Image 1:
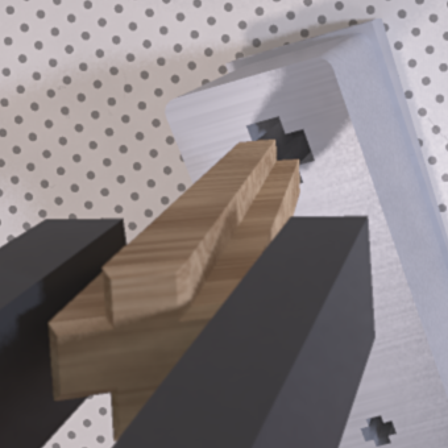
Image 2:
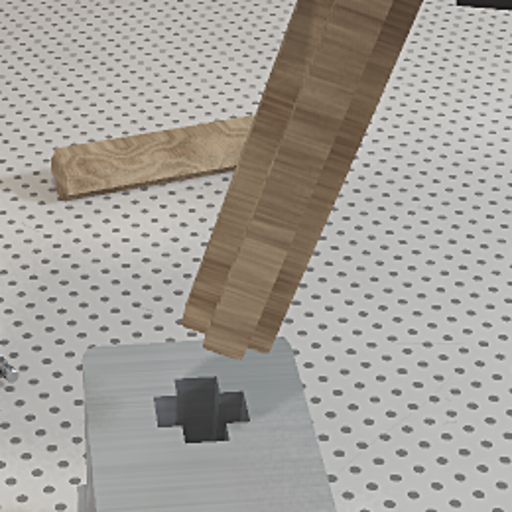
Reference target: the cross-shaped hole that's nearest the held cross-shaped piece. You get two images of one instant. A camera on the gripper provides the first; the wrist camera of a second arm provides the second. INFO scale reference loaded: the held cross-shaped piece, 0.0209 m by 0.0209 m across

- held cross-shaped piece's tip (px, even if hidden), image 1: (259, 178)
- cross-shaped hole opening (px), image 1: (275, 154)
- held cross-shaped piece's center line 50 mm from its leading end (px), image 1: (230, 224)
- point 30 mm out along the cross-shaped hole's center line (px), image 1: (236, 189)
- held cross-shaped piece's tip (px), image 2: (225, 332)
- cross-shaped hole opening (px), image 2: (201, 409)
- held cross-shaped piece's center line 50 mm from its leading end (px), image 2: (304, 134)
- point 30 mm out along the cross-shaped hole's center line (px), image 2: (207, 313)
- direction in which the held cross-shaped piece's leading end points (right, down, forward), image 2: [-0.26, 0.72, 0.64]
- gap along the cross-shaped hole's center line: 2.43 cm
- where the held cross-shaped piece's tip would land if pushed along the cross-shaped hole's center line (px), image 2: (219, 408)
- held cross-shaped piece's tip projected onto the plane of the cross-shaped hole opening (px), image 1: (288, 151)

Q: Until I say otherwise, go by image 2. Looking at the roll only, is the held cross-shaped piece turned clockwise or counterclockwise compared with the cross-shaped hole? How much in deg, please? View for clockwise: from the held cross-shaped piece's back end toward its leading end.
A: clockwise, 15.5 deg

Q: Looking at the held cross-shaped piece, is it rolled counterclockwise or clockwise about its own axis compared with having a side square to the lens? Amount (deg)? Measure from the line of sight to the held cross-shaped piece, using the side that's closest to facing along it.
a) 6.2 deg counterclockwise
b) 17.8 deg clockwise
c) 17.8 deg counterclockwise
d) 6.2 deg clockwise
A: a

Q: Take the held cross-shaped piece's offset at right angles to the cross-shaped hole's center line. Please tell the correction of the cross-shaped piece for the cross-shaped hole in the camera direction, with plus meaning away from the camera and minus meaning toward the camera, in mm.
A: -0.7 mm

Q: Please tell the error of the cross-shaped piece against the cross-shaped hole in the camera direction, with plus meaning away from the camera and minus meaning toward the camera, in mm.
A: +0.7 mm

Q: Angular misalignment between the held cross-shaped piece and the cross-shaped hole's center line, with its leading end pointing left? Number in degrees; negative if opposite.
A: 14.7

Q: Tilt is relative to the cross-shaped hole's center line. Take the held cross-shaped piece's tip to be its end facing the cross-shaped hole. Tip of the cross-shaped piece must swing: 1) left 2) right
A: 2

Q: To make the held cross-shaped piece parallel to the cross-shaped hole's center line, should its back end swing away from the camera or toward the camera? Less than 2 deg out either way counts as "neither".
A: toward

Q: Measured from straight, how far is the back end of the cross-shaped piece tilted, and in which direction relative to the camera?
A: 7.4°, away from the camera

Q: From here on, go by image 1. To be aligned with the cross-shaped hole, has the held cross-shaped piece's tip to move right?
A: no

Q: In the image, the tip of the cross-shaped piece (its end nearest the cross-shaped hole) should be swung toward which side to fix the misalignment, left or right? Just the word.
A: right
